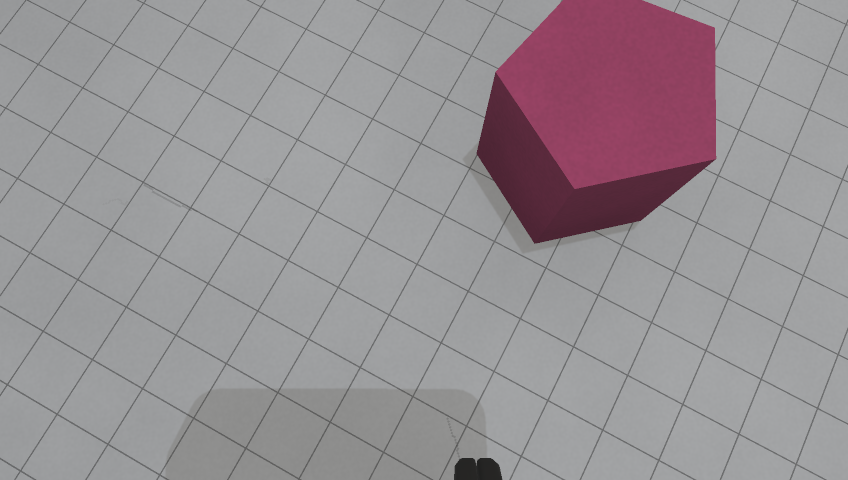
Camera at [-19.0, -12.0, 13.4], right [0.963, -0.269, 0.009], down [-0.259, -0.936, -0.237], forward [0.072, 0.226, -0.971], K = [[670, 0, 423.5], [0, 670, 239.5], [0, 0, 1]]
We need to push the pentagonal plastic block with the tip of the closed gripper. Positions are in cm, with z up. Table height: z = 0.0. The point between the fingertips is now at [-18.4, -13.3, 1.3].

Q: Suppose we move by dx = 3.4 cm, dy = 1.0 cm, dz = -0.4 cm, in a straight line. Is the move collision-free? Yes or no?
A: Yes
